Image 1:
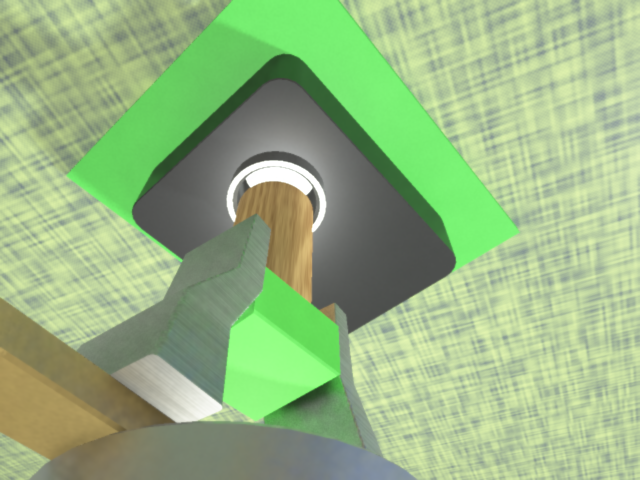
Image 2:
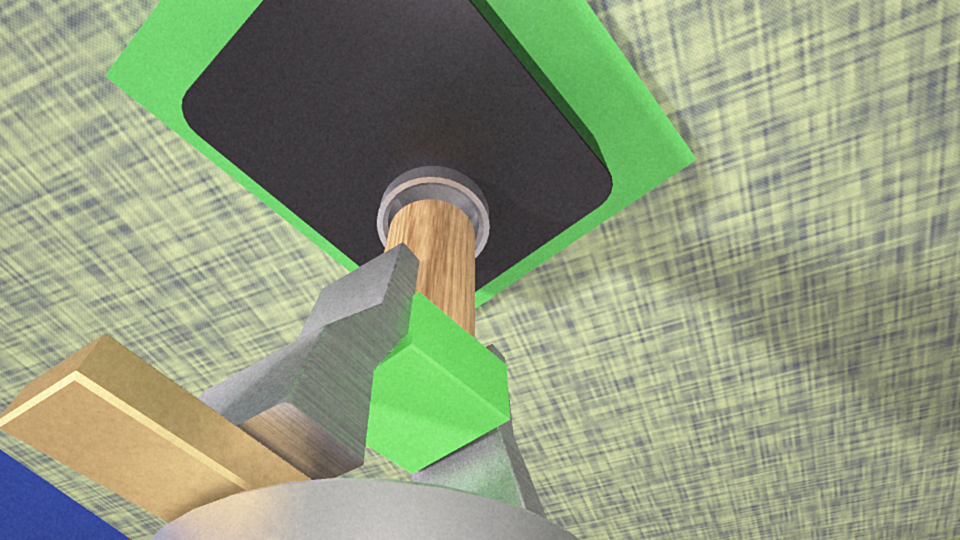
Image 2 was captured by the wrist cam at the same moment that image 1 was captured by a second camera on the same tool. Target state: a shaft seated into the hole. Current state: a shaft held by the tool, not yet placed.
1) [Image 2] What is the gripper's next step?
It's lined up and straight, so slide it straight in.
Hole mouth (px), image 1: (276, 205)
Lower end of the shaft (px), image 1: (275, 213)
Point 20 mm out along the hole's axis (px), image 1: (271, 242)
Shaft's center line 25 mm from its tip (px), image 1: (268, 263)
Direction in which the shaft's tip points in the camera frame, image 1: [0.00, -0.59, 0.81]
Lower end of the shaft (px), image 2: (432, 237)
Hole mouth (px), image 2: (433, 227)
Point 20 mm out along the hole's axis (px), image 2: (428, 269)
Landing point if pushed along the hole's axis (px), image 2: (433, 227)
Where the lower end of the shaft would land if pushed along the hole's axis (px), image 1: (276, 205)
